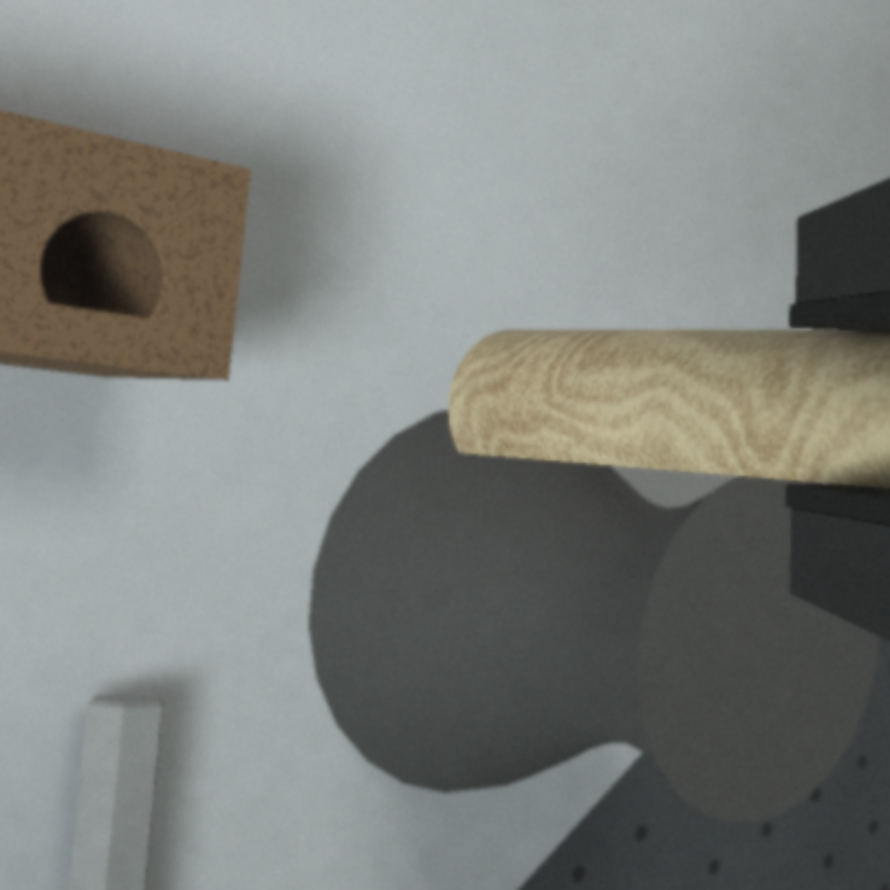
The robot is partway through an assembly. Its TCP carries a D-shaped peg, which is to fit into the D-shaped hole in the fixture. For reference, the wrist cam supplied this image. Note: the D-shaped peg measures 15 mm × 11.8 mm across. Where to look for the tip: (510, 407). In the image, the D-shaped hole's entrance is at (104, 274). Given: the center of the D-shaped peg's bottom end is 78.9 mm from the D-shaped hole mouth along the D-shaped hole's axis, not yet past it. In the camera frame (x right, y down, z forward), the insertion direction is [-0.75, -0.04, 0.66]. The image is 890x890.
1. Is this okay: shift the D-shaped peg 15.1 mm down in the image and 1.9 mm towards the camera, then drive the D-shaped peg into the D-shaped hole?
Not yet. That move goes the wrong way. Roll the D-shaped peg 5° clockwise, as seen from its tail end. Move the D-shaped peg 15.1 mm up in the image and 1.9 mm towards the camera. Then slide it straight in.
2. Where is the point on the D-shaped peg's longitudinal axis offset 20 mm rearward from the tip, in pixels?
(656, 414)
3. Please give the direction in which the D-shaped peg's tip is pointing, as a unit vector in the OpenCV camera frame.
[-0.76, -0.04, 0.65]
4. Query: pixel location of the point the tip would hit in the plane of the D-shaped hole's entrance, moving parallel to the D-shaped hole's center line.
(124, 392)
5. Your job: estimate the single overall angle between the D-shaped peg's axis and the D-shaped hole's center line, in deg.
1
